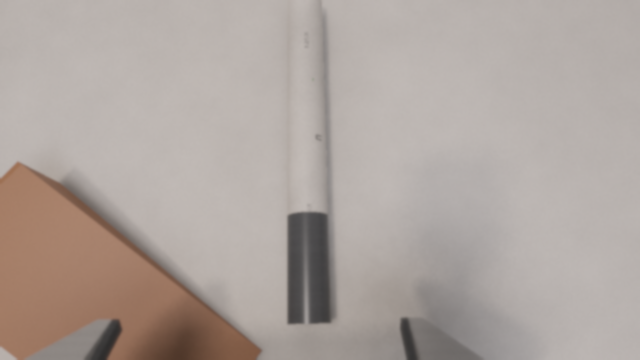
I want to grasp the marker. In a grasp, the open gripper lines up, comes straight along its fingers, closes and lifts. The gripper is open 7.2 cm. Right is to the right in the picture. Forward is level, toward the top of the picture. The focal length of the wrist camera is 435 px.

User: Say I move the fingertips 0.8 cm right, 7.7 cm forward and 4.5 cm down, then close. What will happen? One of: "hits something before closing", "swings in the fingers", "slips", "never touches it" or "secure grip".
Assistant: secure grip

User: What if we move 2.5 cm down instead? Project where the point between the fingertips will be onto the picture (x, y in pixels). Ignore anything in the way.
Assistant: (270, 322)

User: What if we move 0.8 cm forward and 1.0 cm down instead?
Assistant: (266, 291)

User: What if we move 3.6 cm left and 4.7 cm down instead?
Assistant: (178, 321)

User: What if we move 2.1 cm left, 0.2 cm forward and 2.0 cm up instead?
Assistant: (149, 315)

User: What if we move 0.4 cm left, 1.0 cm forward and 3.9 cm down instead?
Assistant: (266, 290)

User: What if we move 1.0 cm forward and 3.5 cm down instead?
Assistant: (275, 292)

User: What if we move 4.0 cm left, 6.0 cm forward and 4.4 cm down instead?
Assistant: (181, 161)
